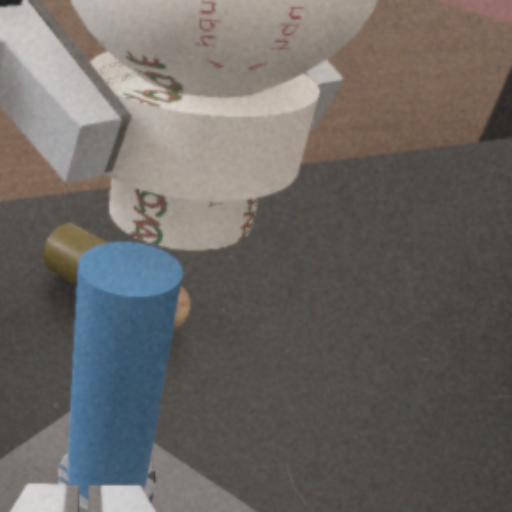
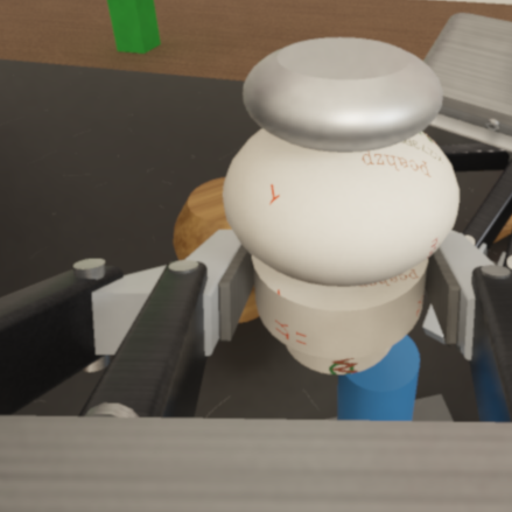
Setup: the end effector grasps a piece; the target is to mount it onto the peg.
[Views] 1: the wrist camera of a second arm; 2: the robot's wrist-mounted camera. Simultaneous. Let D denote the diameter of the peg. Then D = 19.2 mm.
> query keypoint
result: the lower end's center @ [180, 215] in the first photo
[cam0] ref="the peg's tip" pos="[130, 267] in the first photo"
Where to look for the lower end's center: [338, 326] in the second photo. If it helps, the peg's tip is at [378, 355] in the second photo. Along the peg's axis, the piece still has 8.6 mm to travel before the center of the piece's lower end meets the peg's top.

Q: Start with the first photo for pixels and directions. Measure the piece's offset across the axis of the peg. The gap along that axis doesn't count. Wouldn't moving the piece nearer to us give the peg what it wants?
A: Yes
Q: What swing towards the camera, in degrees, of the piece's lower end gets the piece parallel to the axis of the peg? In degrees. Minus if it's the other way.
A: 0
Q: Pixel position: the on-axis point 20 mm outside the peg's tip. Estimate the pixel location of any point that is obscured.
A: [142, 161]
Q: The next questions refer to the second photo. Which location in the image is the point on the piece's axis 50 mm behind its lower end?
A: [342, 131]
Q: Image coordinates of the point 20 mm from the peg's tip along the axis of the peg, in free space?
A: [383, 292]
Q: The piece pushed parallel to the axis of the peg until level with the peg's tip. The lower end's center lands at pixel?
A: [338, 352]
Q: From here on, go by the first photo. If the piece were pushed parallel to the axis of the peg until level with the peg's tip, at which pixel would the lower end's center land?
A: [173, 257]
